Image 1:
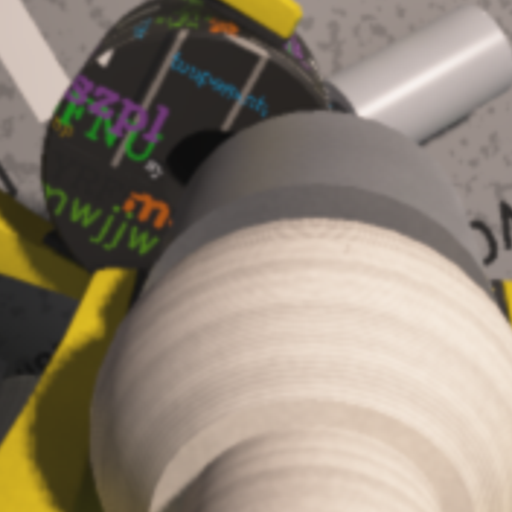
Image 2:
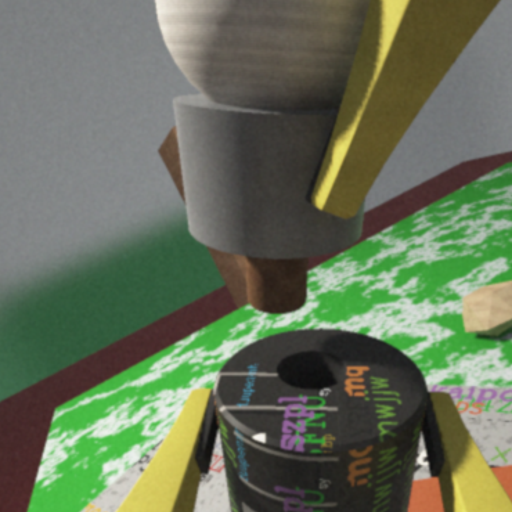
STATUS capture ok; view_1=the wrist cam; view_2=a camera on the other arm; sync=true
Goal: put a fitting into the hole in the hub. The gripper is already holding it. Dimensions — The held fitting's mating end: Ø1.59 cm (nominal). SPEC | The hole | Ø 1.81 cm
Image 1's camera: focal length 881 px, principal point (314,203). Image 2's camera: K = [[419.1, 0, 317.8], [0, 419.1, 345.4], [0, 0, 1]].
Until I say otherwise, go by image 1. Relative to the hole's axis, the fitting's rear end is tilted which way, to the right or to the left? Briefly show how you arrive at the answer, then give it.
Leading end at (322,197)
50 mm back along its center line: (316,373)
If it were straight, that would be at (360,374)
The difference has a component of 43.2 px to the left
At about 9.27 px/mm, that's 43.2 / 9.27 = 4.7 mm
Its rear end leans asin(4.7 / 50) = 5° that way, so its leading end points to the right
Answer: Left
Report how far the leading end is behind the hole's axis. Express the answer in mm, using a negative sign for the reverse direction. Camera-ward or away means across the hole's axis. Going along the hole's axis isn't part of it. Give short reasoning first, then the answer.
Image 1: leading end at (322,197), hole at (215,179)
Image 2: leading end at (277,300), hole at (311,368)
Let g be the gap along the axis, d the offset away from image 1's camera, and s the offset to the right in image 1
s ≈ 17.5 mm
In image 1 it looks 1.6 mm out along the axis: 0.36 g + 0.92 d - 0.15 s = 1.6
In image 2 it looks 18.6 mm out along the axis: 0.84 g + 0.28 d + 0.46 s = 18.6
Solving: g = 12.7 mm, d = -0.4 mm
Answer: -0.4
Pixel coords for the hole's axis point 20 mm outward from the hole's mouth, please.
(211,226)
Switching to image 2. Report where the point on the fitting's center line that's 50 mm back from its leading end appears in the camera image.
(276,83)
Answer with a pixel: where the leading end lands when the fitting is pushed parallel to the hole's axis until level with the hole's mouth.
(279,340)
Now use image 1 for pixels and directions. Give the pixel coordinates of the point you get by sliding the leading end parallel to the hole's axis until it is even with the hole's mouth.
(316,170)
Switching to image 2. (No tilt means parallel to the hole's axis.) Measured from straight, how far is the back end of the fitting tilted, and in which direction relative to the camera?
5°, toward the camera
